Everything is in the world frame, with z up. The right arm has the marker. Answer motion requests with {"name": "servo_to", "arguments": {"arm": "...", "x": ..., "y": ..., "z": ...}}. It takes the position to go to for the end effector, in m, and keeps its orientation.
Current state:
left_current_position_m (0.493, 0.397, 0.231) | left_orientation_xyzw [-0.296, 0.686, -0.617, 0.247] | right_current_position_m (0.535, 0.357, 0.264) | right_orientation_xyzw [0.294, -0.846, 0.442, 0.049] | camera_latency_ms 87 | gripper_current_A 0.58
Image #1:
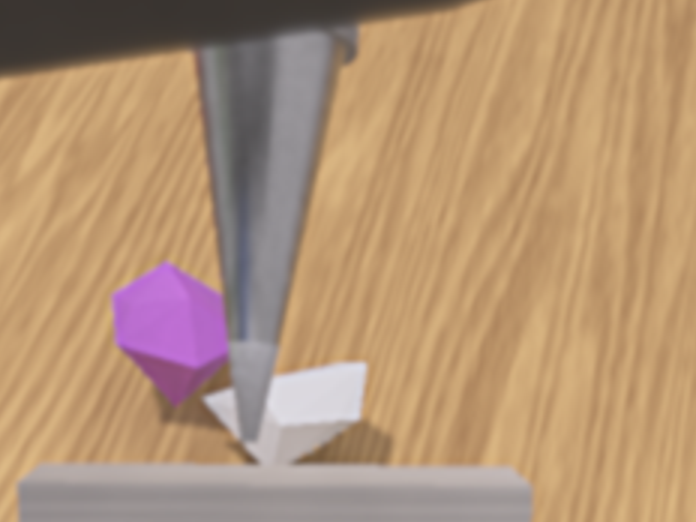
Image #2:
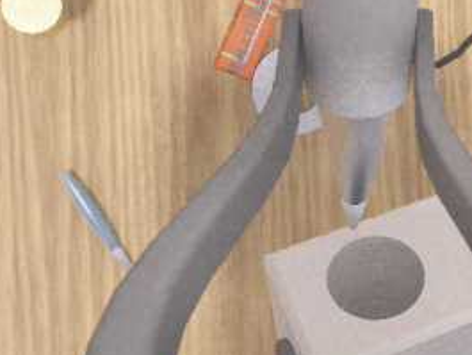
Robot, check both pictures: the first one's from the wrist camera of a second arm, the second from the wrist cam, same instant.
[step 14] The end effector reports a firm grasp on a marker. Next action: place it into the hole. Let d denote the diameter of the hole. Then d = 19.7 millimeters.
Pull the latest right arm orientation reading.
[0.294, -0.846, 0.442, 0.049]
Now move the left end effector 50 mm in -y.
{"name": "servo_to", "arguments": {"arm": "left", "x": 0.493, "y": 0.347, "z": 0.231}}
